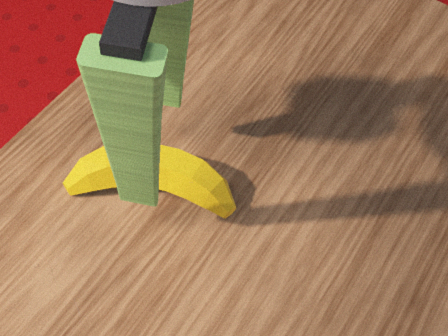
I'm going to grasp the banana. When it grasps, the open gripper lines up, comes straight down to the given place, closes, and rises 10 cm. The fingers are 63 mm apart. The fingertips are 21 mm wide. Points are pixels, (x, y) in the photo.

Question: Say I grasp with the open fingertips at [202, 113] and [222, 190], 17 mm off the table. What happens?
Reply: A finger hits the banana on the way in.
